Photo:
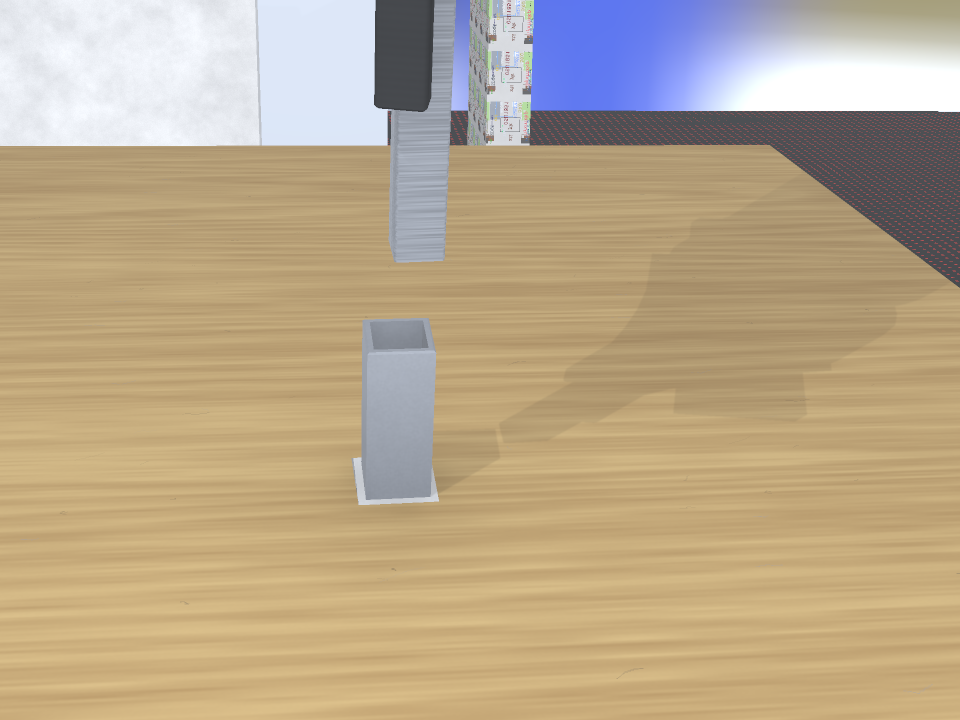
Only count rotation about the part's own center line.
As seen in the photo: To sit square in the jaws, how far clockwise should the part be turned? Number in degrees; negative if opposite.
16

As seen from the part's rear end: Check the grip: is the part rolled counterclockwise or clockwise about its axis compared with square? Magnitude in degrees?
16° counterclockwise

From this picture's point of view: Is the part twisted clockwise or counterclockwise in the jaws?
counterclockwise
